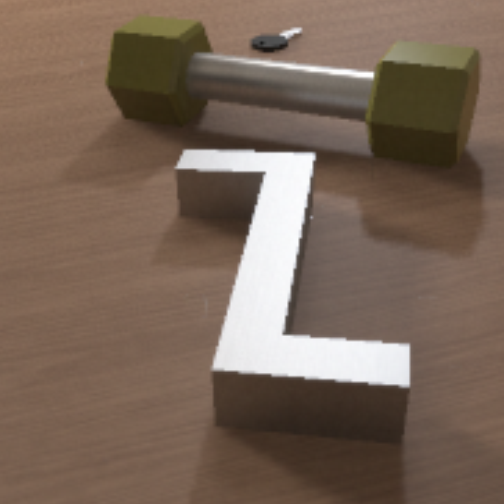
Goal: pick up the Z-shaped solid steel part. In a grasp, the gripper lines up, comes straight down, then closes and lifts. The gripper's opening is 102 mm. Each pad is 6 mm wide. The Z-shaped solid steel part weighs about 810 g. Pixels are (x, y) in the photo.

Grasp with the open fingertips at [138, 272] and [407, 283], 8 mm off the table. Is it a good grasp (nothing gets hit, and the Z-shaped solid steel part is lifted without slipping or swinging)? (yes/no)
yes
